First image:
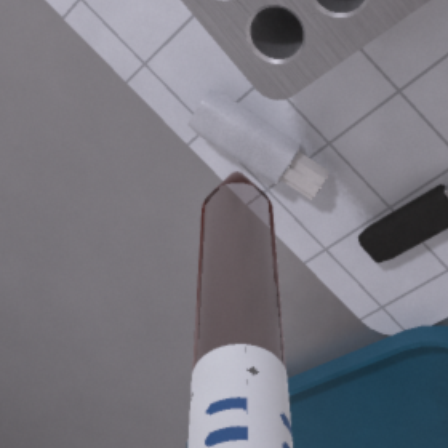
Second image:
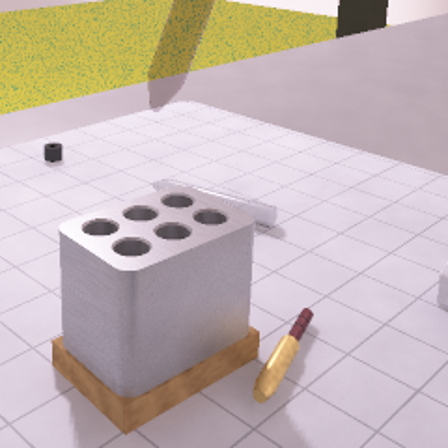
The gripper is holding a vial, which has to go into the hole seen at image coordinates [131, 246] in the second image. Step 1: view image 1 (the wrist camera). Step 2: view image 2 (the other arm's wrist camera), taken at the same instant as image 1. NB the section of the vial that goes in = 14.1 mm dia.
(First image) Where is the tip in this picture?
[236, 178]
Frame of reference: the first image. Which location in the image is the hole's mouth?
[275, 34]
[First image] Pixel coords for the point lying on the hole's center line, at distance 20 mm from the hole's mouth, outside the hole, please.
[253, 62]
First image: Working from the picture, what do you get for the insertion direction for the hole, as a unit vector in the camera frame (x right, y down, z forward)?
[0.30, -0.47, 0.83]
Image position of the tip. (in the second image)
[154, 110]
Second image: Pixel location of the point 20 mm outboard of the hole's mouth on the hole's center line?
[131, 201]
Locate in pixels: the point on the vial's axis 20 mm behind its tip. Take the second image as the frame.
[172, 61]
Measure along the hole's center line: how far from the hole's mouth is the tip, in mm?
61.8 mm
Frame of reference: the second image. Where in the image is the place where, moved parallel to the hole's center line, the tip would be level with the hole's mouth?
[152, 257]
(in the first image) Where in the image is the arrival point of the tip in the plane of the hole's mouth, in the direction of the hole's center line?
[307, 67]
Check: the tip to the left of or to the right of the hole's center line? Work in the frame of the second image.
Right
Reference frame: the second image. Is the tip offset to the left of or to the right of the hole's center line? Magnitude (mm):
Right, 8.6 mm
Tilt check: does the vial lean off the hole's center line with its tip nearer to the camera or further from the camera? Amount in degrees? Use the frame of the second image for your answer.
Further, 2°
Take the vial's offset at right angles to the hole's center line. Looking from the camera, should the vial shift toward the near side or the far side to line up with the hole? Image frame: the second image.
Far side
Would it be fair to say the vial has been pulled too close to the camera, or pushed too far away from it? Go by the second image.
pulled
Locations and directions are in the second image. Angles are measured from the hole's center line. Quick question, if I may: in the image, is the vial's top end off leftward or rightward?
It is off 18° rightward.
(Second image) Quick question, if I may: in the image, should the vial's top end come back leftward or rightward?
It should come back 18° leftward.
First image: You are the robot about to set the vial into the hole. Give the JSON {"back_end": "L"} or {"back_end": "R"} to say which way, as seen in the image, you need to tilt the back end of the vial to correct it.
{"back_end": "L"}
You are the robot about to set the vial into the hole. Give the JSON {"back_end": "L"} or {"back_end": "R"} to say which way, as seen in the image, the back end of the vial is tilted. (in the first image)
{"back_end": "R"}
